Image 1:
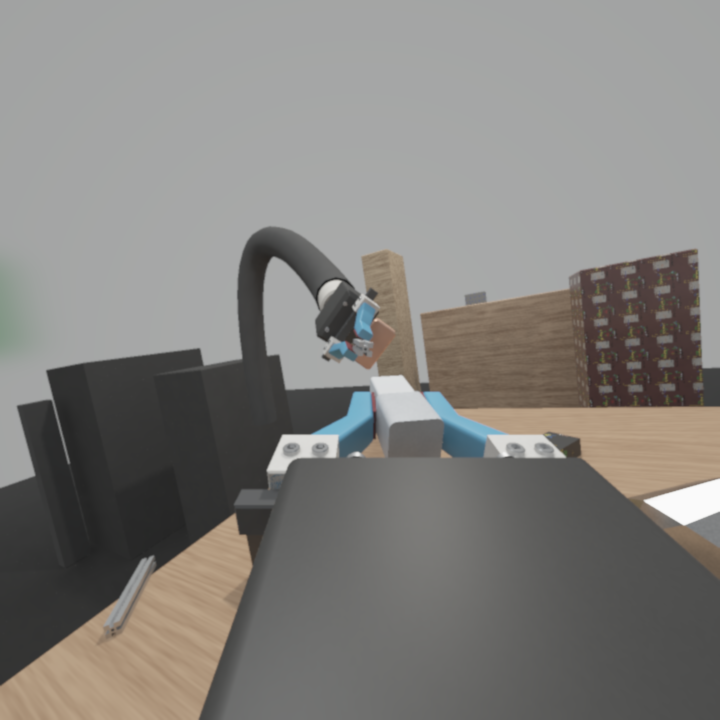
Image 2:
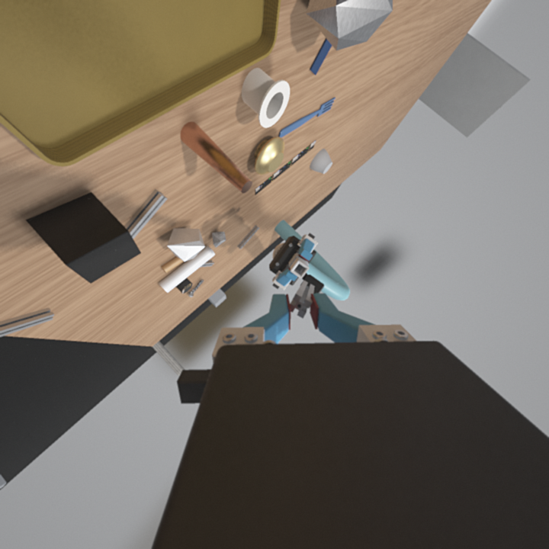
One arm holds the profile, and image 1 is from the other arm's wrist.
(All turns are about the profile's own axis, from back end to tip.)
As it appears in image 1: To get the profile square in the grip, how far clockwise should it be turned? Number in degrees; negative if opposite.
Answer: 29

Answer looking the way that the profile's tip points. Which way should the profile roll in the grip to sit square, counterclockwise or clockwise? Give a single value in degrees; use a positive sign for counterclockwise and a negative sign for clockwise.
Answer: 29

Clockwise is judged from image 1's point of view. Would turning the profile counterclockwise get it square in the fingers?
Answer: No

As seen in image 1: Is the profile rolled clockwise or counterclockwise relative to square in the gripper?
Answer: Counterclockwise
